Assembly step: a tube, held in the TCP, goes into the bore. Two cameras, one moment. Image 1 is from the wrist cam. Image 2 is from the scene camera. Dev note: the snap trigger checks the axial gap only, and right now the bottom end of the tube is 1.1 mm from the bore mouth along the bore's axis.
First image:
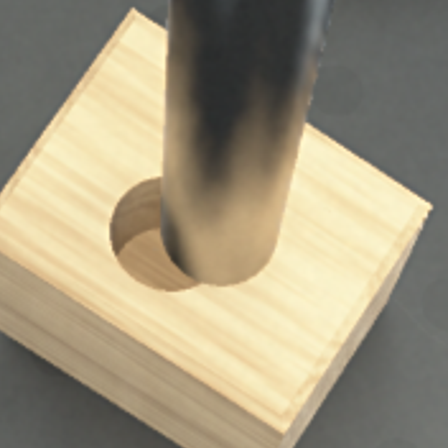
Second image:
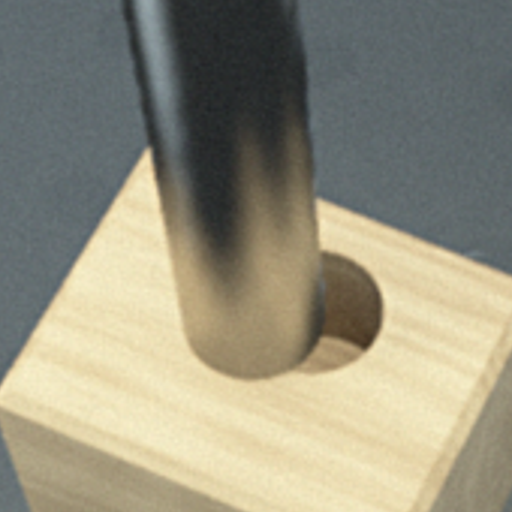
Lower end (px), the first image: x=219, y=229
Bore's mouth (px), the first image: x=169, y=233
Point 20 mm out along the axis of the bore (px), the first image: x=172, y=184
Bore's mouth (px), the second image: x=312, y=311
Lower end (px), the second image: x=253, y=317
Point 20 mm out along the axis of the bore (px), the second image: x=305, y=225
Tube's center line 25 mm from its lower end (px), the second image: x=239, y=209
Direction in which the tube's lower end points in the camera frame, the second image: [-0.01, 0.40, 0.91]
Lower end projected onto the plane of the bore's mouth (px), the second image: x=254, y=322
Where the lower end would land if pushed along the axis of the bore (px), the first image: x=219, y=231
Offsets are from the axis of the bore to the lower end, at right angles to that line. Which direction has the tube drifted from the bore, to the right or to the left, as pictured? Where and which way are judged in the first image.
It has drifted to the right.
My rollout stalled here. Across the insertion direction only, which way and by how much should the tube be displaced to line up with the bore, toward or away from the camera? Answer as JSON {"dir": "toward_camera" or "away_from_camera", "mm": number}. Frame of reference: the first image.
{"dir": "toward_camera", "mm": 1.3}
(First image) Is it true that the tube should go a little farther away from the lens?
No
